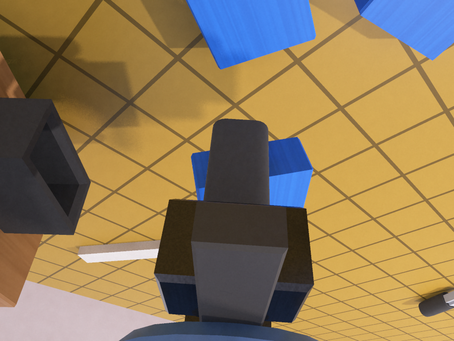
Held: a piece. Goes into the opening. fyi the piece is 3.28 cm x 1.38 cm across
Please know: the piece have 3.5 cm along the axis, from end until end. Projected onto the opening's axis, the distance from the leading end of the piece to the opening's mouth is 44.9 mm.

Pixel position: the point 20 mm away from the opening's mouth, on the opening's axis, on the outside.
[124, 174]
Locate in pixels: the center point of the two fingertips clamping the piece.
[236, 176]
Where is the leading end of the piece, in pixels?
[198, 202]
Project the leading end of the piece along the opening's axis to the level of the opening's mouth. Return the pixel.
[60, 198]
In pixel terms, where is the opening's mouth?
[63, 172]
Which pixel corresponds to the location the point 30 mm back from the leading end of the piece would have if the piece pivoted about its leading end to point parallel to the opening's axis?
[289, 205]
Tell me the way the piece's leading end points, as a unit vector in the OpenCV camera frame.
[-0.98, 0.16, -0.10]
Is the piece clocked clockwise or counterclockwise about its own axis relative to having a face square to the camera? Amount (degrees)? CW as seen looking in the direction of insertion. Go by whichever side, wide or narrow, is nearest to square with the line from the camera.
clockwise, 35°
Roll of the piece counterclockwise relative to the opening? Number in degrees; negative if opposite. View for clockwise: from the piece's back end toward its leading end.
-2
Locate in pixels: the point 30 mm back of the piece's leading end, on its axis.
[286, 187]
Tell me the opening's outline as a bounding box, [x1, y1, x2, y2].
[34, 120, 84, 217]
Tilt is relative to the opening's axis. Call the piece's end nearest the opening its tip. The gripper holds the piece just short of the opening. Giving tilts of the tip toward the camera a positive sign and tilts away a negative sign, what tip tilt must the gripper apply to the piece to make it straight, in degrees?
-5°
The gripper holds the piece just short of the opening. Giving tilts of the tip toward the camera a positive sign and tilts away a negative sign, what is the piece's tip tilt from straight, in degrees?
+5°
